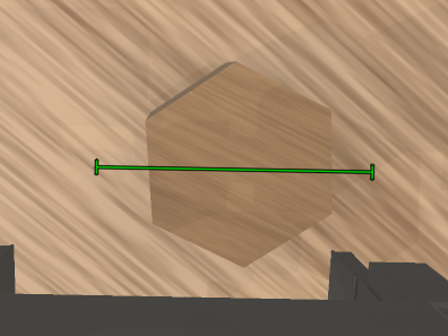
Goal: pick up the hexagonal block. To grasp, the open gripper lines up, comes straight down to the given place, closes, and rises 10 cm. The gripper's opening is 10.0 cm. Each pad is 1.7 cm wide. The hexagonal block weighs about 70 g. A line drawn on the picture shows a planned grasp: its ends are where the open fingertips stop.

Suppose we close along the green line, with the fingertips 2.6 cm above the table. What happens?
It's held firmly, and lifts cleanly.
